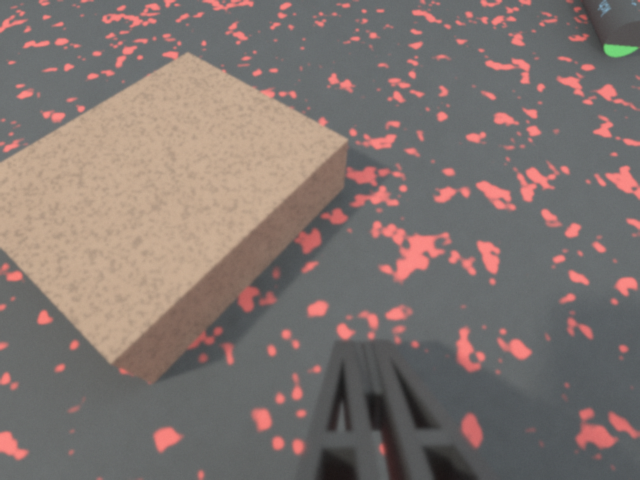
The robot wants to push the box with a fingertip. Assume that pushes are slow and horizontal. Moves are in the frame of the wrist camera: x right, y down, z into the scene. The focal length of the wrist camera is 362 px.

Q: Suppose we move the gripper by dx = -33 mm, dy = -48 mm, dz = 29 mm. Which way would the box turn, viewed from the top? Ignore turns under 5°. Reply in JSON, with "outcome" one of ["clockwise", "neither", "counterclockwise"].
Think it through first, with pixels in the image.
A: The push goes from (361, 358) to (240, 167).
In the image, it goes mostly up.
The center of mass is at (173, 189). Projected to the push's height, it's at (166, 177).
The push's line passes right of the center of mass.
Pushing up, right of the center of mass, turns it counterclockwise.
Answer: {"outcome": "counterclockwise"}

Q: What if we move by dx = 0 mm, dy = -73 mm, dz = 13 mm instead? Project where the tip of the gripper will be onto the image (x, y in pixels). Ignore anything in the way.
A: (355, 55)

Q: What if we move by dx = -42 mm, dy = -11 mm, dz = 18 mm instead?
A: (197, 294)
